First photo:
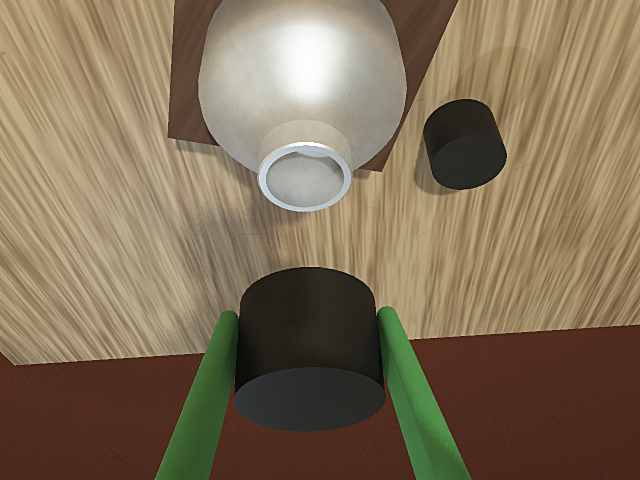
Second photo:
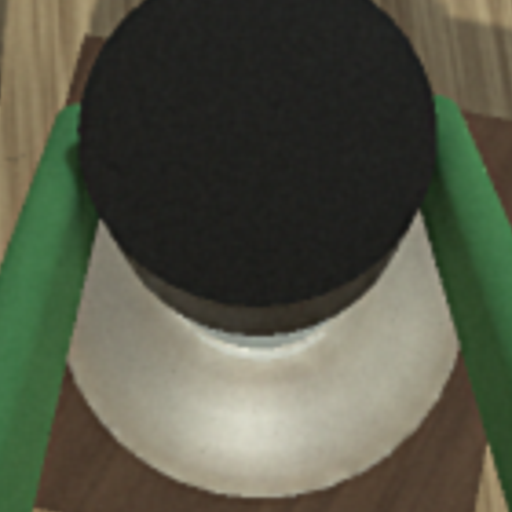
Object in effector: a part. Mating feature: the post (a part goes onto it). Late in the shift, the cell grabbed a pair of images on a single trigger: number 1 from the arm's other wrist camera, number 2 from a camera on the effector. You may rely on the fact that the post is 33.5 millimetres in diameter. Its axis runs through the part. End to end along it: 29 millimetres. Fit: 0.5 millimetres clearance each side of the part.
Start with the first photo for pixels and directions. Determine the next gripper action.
It's lined up and straight, so slide it straight on.
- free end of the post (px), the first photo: (305, 180)
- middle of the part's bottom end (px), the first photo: (307, 306)
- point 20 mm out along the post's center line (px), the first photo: (306, 223)
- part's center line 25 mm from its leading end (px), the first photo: (309, 387)
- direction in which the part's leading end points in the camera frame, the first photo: [-0.03, -0.77, 0.64]
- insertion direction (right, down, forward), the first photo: [-0.03, -0.77, 0.64]
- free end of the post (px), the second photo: (260, 254)
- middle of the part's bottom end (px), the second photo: (259, 187)
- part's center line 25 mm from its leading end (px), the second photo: (257, 137)
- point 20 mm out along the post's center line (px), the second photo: (259, 232)
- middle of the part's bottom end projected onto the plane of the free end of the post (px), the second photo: (260, 255)
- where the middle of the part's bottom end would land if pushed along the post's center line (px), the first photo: (304, 180)

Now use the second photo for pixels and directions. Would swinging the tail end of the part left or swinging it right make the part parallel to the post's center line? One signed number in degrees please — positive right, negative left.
0
